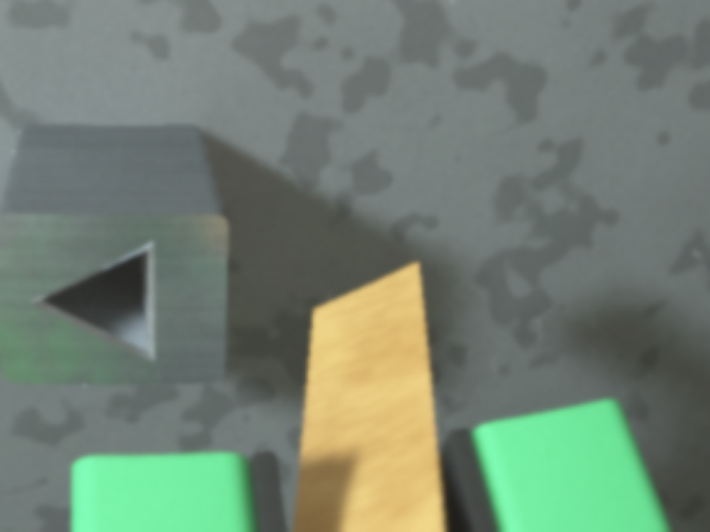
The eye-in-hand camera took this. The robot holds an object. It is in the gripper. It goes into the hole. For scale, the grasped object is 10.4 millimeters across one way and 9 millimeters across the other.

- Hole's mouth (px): [112, 303]
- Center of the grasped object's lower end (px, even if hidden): [381, 306]
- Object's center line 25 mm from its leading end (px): [384, 473]
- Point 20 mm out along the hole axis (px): [113, 422]
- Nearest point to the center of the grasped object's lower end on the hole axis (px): [112, 309]
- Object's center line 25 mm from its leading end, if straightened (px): [461, 454]
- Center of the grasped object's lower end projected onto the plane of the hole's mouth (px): [378, 301]

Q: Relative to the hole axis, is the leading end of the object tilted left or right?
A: Right

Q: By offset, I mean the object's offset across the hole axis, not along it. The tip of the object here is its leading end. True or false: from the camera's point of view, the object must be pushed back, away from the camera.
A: False

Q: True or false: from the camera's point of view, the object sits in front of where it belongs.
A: False

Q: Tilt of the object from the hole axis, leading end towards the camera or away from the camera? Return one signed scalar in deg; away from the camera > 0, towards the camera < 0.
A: 0
